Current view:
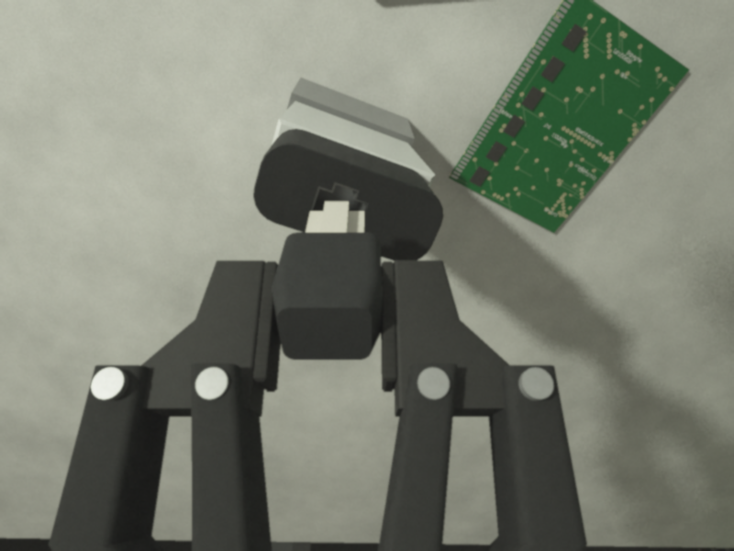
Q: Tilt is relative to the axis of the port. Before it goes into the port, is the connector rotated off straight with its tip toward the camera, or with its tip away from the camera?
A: It's rotated with its tip toward the camera.
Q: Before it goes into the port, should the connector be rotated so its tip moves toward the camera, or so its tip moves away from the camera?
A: It should be rotated so its tip moves away from the camera.
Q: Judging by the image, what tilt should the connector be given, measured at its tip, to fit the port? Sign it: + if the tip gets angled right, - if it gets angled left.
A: -3°
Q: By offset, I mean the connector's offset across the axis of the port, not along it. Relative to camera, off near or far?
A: Near
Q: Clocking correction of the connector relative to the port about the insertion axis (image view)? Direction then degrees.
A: CW 20 deg
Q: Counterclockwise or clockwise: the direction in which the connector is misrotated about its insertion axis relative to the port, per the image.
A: counterclockwise
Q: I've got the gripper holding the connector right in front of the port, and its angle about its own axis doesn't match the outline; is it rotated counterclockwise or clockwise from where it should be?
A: It's rotated 20° counterclockwise from where it should be.
